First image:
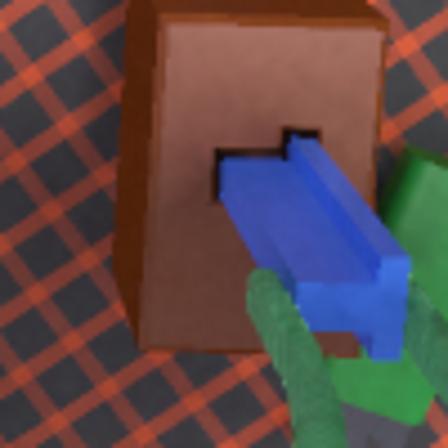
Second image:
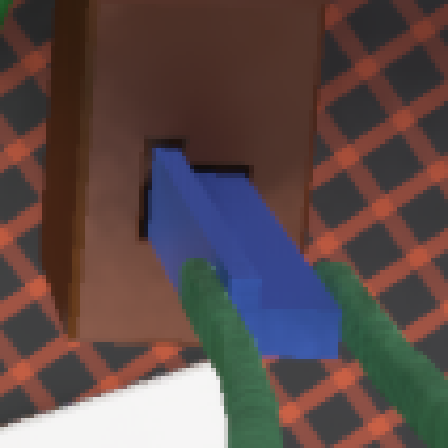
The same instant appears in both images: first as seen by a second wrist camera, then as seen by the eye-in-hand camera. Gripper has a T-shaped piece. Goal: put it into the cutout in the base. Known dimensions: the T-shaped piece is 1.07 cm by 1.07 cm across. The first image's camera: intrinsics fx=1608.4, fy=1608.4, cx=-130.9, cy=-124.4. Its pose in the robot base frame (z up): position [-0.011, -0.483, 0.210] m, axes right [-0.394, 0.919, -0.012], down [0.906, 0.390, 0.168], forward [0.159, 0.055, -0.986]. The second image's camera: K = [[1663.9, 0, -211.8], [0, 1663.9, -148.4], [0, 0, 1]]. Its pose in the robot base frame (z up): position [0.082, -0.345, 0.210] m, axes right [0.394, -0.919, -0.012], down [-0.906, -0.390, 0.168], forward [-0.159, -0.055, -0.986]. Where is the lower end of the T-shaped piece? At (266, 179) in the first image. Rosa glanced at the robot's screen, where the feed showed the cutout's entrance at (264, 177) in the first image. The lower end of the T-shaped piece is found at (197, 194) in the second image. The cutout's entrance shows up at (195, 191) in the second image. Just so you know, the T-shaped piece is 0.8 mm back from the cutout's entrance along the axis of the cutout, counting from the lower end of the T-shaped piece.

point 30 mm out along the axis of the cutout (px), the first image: (332, 281)
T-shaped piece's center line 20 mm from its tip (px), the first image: (309, 245)
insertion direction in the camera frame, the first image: [0.01, -0.17, 0.99]
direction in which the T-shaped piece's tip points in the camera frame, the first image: [0.01, -0.17, 0.99]
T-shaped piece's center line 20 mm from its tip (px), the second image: (241, 265)
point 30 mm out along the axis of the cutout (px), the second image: (265, 303)
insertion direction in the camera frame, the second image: [0.01, -0.17, 0.99]
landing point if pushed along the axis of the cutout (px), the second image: (195, 191)
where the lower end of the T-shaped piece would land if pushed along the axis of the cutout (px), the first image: (264, 177)
